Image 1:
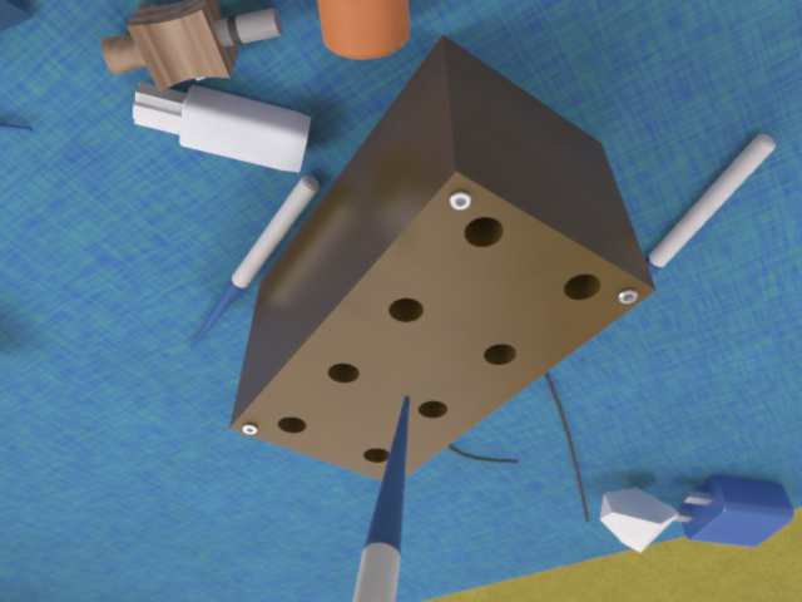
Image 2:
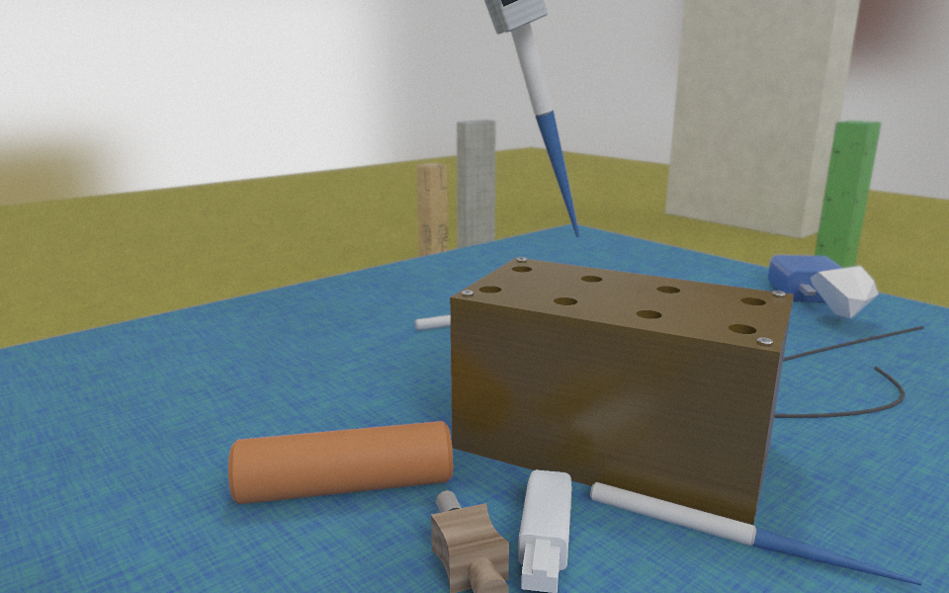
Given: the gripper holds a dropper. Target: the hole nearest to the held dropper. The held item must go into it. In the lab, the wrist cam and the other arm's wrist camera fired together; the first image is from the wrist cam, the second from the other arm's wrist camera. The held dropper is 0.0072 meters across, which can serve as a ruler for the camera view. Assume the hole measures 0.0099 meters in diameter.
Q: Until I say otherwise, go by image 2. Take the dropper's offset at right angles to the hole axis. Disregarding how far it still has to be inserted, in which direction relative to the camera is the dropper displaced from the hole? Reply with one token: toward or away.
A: away
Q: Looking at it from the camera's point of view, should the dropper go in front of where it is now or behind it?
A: front
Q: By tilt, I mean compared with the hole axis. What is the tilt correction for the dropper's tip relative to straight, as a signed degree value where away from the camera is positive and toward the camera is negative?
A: -11°
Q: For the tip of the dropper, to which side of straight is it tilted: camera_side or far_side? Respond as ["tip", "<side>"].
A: ["tip", "far_side"]
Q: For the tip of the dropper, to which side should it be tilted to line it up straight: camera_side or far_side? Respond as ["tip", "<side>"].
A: ["tip", "camera_side"]
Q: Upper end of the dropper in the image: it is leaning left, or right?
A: left
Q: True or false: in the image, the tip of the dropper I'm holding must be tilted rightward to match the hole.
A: False
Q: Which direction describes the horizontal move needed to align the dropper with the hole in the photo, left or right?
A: Left
